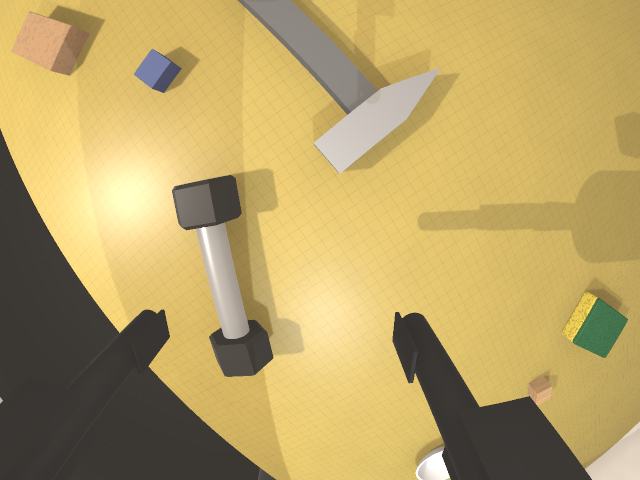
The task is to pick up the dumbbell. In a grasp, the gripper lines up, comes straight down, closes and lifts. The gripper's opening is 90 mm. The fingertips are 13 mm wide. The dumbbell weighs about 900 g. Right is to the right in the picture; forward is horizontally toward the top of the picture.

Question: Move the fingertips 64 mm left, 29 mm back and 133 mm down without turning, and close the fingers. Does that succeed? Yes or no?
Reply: No
